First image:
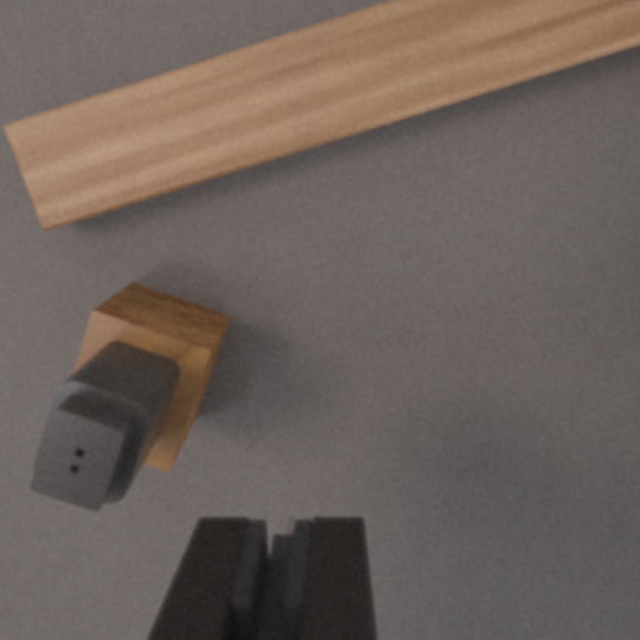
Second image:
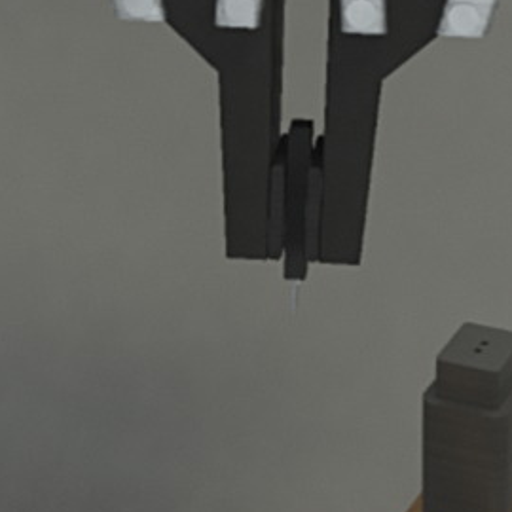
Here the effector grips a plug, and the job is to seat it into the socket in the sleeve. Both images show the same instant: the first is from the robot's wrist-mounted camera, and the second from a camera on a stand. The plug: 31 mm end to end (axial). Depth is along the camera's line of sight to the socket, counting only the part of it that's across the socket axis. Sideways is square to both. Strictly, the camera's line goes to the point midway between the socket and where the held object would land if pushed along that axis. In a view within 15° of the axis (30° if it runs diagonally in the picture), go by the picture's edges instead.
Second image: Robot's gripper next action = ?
Tilt the plug's back end 3° to the left and 9° toward the viewer, pivoting on its tip. Roll it 22° clockwise, as seen from its back end. Move the plug 29.3 mm to the right and 11.3 mm toward the viewer. Then guide it straight in.
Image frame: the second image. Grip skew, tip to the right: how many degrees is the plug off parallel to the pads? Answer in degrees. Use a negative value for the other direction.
0
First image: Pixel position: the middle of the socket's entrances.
[76, 461]
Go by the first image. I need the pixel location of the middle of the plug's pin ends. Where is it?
[291, 525]
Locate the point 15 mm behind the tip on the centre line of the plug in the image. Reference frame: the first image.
[281, 599]
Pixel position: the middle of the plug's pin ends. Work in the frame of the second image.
[294, 308]
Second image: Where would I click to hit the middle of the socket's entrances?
[480, 346]
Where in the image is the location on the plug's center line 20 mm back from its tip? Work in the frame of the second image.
[299, 189]
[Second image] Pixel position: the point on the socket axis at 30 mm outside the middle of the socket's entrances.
[484, 169]
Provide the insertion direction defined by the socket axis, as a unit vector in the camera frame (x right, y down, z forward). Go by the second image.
[0.01, 0.91, 0.41]
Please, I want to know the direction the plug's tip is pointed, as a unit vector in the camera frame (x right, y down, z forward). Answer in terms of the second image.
[-0.04, 0.96, 0.27]
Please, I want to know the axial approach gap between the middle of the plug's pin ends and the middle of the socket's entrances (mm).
0.4
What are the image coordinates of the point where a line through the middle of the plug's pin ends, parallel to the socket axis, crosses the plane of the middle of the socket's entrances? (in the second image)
[294, 311]
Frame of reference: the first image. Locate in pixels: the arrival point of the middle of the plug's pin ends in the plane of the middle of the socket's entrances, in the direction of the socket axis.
[292, 523]
